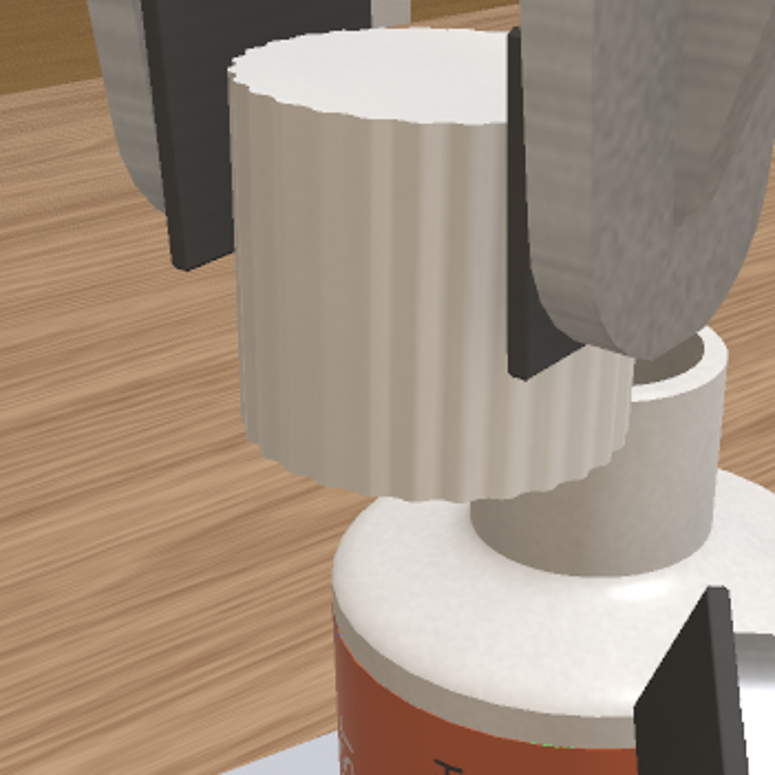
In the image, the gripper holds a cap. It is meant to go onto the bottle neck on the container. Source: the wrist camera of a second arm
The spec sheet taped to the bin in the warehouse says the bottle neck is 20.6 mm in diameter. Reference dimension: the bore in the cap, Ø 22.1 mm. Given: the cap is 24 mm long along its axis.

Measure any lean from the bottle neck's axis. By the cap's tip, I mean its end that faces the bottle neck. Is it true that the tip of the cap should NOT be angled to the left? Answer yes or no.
yes
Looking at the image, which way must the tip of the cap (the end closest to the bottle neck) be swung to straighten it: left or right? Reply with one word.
right
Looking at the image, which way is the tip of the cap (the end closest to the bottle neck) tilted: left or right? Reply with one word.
left
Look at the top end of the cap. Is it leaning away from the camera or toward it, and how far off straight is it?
Away from the camera, 1.9 degrees
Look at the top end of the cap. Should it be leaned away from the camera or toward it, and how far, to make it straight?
Toward the camera, 1.9 degrees
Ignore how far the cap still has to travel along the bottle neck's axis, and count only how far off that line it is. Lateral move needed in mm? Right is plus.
12.1 mm
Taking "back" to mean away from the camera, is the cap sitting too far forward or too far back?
too far forward
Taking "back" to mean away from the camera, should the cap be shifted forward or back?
back
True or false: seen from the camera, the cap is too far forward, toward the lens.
True
